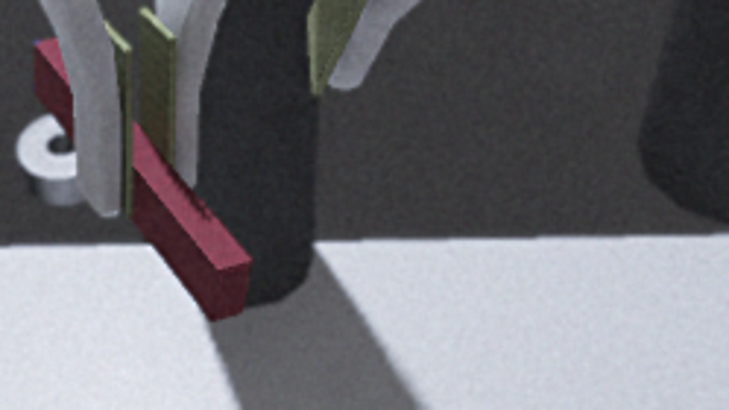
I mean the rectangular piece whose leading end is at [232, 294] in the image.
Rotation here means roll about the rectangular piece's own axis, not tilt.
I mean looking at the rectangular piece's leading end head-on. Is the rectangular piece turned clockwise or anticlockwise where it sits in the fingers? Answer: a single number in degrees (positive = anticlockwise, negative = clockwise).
-3.3

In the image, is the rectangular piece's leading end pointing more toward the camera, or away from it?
Toward
